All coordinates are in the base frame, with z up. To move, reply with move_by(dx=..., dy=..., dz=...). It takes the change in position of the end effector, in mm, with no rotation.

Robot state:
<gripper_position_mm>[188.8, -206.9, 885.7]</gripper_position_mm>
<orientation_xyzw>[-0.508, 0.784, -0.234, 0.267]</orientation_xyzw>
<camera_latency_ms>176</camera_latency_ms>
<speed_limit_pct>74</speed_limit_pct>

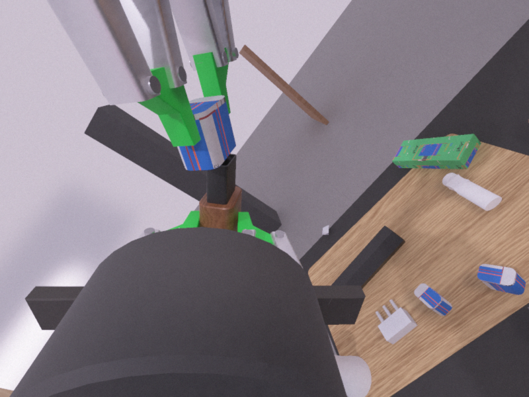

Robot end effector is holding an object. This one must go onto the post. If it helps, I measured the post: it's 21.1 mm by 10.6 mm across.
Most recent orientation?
[-0.508, 0.784, -0.234, 0.267]

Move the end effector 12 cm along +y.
move_by(dx=0.0, dy=120.0, dz=0.0)
